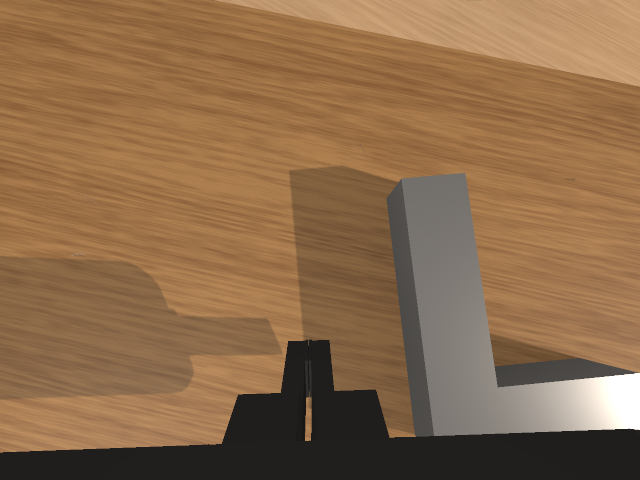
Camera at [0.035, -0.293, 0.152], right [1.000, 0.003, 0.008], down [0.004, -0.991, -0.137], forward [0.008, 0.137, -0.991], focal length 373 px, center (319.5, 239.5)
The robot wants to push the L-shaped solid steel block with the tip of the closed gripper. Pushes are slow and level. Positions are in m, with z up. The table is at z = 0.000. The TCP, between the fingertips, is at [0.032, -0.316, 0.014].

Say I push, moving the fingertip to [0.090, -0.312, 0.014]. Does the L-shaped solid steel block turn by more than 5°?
No

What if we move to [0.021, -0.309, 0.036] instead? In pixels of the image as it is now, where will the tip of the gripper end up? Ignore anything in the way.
[270, 342]
